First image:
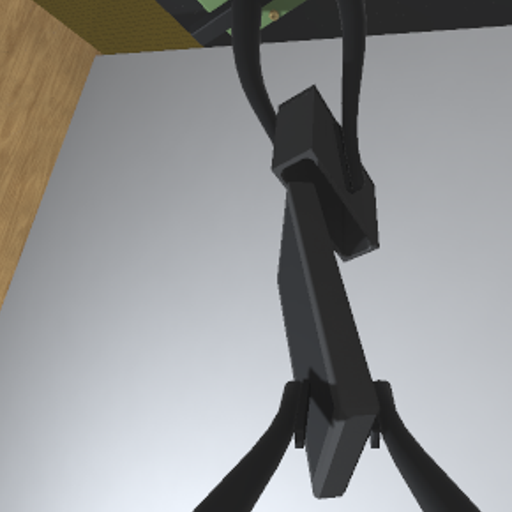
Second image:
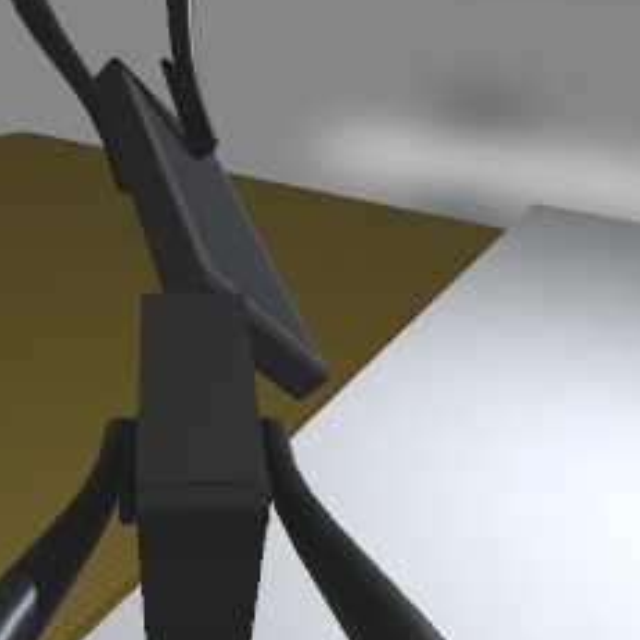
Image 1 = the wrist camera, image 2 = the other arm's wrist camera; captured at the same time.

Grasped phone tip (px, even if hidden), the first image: (293, 234)
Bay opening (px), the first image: (329, 213)
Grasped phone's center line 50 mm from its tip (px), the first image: (313, 323)
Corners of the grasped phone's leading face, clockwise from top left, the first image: (290, 182), (310, 184), (296, 278), (279, 278)
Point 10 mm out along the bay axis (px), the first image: (329, 229)
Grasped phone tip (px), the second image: (257, 346)
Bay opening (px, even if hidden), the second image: (191, 398)
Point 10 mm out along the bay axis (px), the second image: (190, 363)
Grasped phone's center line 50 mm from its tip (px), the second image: (200, 215)
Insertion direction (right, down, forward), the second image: [0.04, 0.71, -0.71]
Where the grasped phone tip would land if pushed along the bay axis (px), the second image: (262, 380)
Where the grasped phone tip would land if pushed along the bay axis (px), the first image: (294, 218)
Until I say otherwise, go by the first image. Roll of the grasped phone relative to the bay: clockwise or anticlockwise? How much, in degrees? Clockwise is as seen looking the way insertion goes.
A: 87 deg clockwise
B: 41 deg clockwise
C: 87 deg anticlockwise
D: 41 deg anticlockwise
B
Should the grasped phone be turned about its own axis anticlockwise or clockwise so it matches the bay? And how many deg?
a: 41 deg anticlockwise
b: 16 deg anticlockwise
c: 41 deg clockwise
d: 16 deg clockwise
a
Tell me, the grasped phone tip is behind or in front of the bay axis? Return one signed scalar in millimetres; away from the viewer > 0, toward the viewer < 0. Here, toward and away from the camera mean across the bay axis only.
4
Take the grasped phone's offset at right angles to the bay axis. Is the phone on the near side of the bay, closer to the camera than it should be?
No
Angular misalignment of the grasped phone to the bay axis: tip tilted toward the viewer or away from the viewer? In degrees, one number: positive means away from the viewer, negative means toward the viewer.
6
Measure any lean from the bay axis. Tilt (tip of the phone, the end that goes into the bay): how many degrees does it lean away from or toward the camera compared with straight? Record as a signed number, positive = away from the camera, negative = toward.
6°
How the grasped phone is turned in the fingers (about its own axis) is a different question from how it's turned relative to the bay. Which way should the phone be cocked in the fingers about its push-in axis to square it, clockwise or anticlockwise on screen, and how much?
anticlockwise, 11°
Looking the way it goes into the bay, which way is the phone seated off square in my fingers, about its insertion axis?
Clockwise
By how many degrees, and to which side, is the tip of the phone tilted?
10° to the left
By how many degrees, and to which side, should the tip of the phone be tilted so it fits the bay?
10° to the right
